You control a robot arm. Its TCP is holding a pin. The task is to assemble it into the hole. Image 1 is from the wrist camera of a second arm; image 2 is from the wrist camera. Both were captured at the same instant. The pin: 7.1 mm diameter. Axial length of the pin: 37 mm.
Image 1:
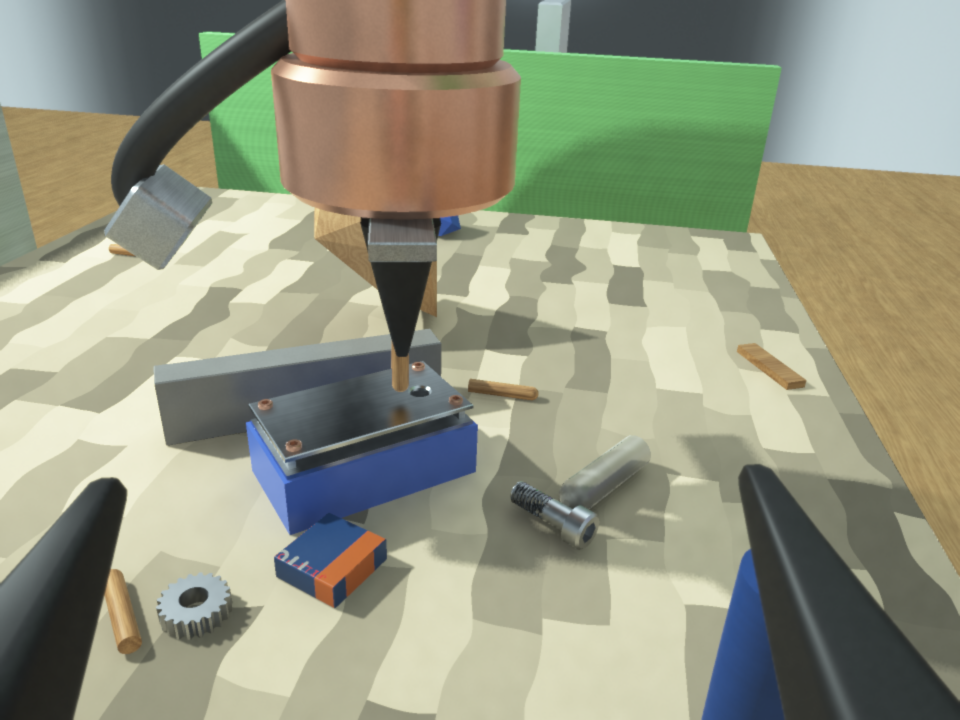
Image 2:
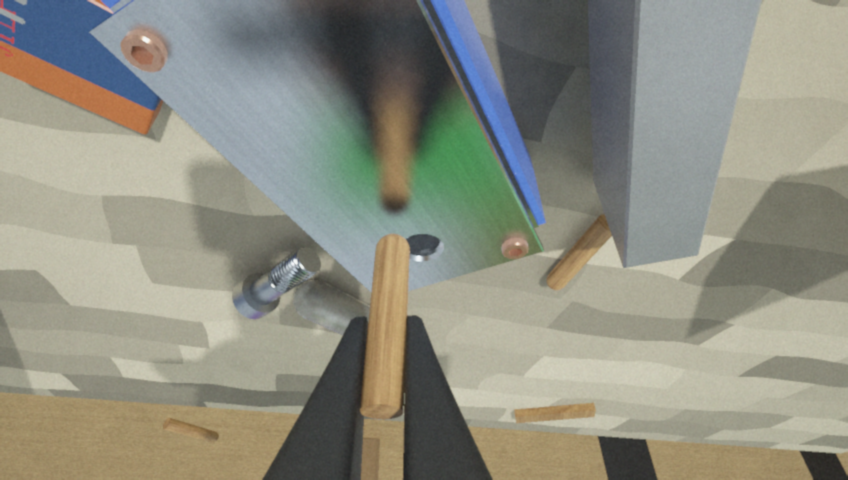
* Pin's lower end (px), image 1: (400, 390)
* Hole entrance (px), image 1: (419, 391)
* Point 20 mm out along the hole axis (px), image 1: (419, 350)
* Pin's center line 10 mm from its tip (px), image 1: (400, 370)
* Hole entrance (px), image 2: (422, 248)
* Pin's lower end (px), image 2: (393, 237)
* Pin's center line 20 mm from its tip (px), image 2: (387, 321)
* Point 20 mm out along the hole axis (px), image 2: (422, 324)
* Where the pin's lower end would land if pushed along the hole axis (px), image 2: (393, 224)
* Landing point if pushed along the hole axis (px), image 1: (400, 398)

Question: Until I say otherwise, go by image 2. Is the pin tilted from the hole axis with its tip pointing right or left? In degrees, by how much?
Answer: 1 deg right

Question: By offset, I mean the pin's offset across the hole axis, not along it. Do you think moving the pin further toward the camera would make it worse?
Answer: Yes

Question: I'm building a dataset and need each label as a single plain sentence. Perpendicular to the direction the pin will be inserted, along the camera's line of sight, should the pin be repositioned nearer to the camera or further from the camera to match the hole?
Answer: It should be repositioned further from the camera.

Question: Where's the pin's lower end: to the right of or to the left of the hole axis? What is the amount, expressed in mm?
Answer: 6.3 mm left

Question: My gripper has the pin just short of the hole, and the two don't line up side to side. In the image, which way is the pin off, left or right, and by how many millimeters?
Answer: Left, 6.3 mm
